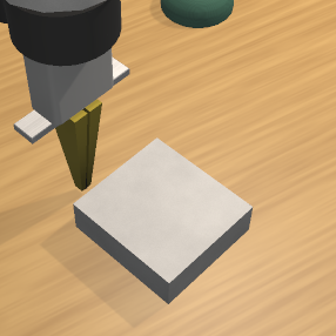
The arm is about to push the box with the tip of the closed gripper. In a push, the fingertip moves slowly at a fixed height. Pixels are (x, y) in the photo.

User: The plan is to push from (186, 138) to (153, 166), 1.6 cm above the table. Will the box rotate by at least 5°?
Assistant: Yes.
